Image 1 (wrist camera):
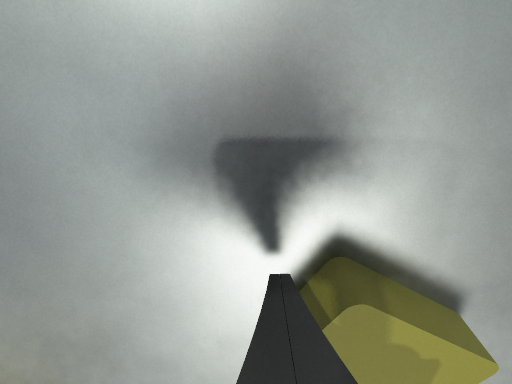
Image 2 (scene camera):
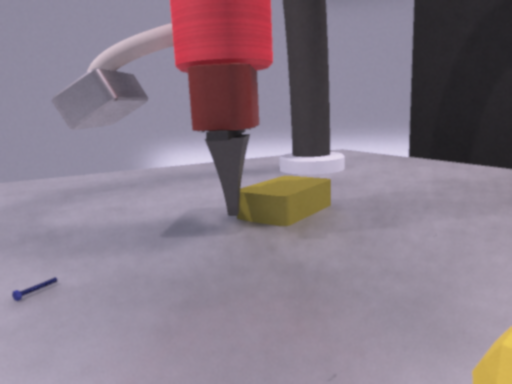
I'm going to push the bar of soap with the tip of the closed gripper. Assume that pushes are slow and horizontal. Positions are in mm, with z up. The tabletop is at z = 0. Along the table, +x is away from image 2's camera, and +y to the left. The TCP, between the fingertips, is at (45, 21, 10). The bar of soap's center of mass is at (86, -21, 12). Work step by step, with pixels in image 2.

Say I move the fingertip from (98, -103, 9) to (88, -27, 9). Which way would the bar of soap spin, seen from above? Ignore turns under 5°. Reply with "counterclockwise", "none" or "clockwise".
Center of mass: (285, 197)
Path: (378, 193) to (292, 200)
Looking along the push, its line passes 1 mm right of the center of mass.
The fingertip meets that side 44° from head-on, so it slides along it, and the force ends up right of the center of mass.
That turns it counterclockwise.
Answer: counterclockwise
